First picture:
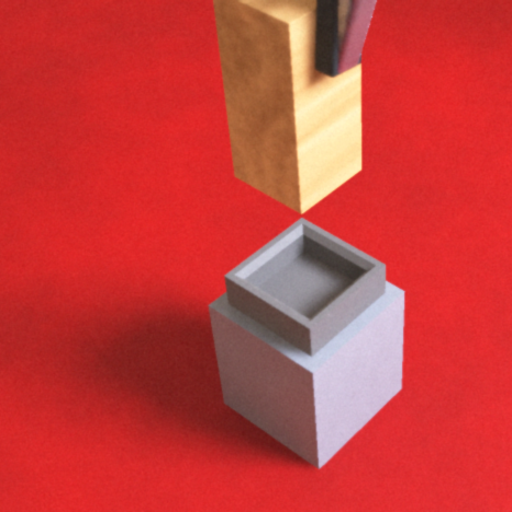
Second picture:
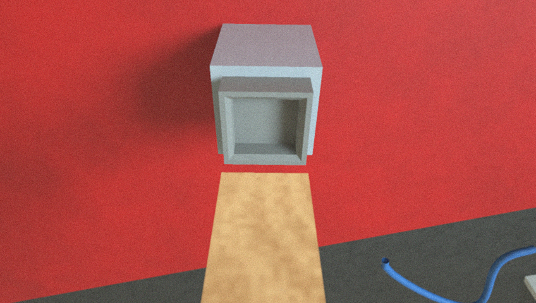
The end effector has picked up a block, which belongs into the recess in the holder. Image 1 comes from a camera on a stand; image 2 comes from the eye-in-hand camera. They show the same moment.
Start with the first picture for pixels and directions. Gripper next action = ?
It's lined up and straight, so slide it straight in.
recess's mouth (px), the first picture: (305, 270)
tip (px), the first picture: (298, 173)
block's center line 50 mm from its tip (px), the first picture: (288, 13)
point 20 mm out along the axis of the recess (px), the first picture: (302, 221)
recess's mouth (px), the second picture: (265, 131)
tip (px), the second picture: (264, 202)
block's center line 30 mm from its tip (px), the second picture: (263, 293)
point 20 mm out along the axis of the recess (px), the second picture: (265, 163)
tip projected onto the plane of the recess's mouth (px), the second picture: (265, 131)
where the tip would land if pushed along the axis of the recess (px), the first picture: (304, 270)
